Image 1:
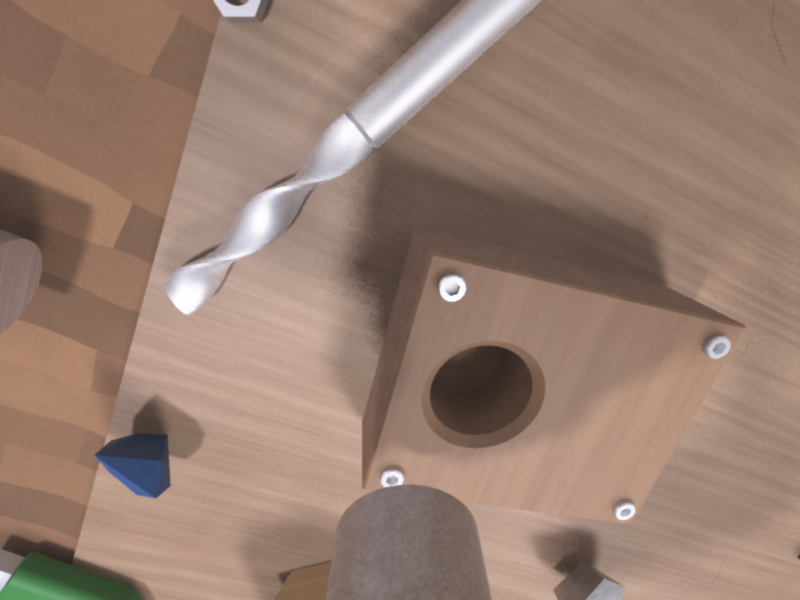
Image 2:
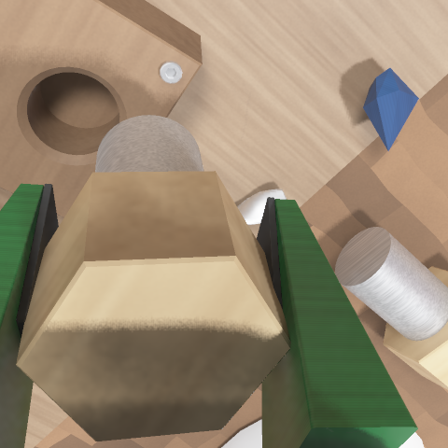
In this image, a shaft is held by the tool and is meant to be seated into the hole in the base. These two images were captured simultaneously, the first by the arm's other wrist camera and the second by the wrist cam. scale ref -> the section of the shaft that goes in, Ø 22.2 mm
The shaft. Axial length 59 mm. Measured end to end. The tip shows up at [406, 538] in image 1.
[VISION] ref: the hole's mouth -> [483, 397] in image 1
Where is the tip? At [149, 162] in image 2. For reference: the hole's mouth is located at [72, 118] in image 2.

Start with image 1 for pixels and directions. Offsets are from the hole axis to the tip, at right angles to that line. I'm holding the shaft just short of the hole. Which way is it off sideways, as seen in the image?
Left.

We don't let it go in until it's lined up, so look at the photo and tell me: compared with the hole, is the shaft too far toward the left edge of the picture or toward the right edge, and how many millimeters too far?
Toward the left edge, 20.1 mm
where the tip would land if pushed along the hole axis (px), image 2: [154, 114]
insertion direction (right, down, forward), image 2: [-0.12, -0.49, 0.86]
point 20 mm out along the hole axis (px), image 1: [515, 465]
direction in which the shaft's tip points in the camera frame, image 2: [-0.19, -0.50, 0.85]

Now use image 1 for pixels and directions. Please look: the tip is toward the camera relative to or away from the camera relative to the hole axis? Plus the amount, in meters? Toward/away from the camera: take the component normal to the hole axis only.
0.0021 m away

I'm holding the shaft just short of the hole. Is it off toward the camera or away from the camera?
It's off away from the camera.
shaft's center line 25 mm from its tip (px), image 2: [153, 225]

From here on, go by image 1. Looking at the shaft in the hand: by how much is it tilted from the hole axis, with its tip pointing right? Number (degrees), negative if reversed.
4

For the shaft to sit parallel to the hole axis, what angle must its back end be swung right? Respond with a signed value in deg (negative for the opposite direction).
4
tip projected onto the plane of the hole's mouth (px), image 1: [394, 430]
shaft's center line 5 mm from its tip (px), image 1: [407, 569]
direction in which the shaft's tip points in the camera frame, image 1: [-0.01, -0.38, 0.93]
